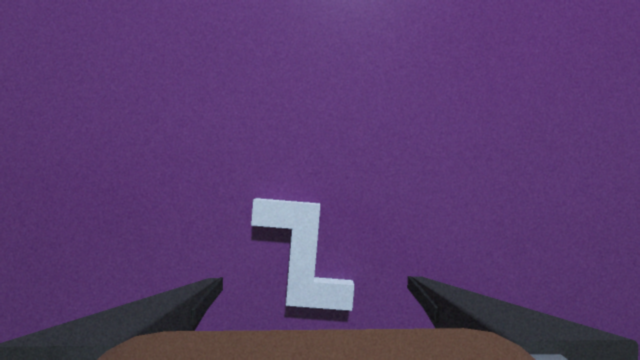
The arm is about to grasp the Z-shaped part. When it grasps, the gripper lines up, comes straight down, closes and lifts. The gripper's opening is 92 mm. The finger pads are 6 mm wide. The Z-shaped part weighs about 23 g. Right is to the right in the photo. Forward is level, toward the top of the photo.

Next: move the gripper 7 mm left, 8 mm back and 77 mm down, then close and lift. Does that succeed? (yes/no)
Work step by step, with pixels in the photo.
Open fingertips: [245, 255] and [365, 255]
Their height above the table: 4 mm
Way in: clear.
The fingers overlap it by 6 mm from their tips.
Width at the pads: 18 mm
Once gripped, the pads press on it head-on.
Weight: about 23 g
Center of mass: [303, 253], 2 mm horizontally from the middle of where it's gripped
The pads can hold that.
Answer: yes

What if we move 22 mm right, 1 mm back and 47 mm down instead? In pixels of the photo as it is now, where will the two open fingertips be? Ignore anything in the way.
[278, 258] and [417, 257]

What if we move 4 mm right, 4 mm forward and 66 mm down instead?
[257, 243] and [383, 242]

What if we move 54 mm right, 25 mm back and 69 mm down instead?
[326, 280] and [450, 279]
